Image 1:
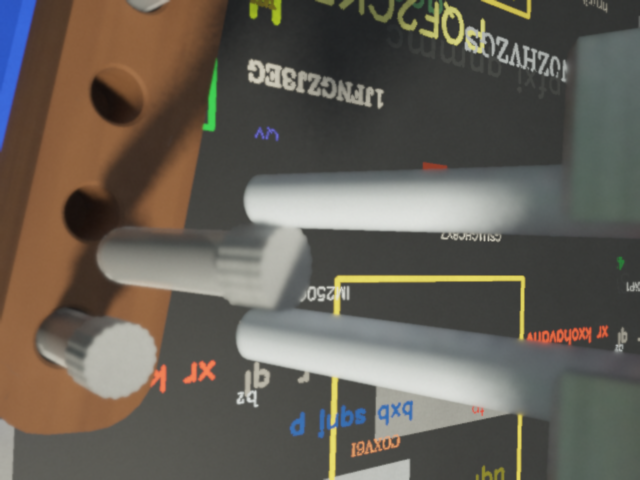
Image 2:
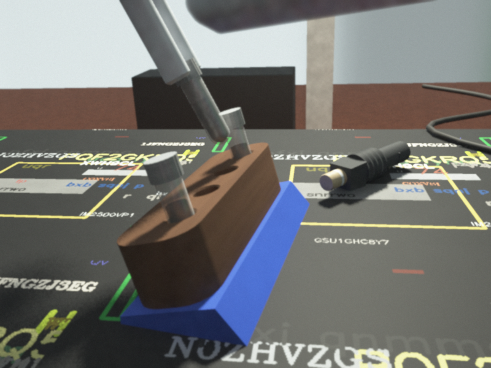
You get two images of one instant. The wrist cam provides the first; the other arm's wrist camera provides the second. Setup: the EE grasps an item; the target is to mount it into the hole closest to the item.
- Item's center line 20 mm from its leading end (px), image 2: [203, 104]
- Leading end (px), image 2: [224, 142]
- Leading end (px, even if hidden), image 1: [110, 253]
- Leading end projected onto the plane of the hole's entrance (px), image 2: [231, 165]
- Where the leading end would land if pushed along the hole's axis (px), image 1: [84, 249]
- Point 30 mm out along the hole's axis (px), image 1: [175, 215]
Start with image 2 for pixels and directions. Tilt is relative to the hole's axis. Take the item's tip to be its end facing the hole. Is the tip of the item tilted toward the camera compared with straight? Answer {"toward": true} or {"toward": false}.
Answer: {"toward": true}
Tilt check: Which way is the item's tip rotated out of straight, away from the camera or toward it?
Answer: The tip is rotated 2° toward the camera.
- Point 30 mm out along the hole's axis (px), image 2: [204, 107]
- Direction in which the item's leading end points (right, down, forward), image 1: [-0.85, -0.04, 0.53]
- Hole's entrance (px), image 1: [94, 213]
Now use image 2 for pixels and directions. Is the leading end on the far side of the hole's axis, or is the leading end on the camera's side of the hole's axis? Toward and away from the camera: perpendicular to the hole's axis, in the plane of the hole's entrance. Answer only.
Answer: Far side
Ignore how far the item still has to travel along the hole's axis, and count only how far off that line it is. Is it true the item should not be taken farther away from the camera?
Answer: Yes
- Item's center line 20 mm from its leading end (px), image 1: [188, 260]
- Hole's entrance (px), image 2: [225, 170]
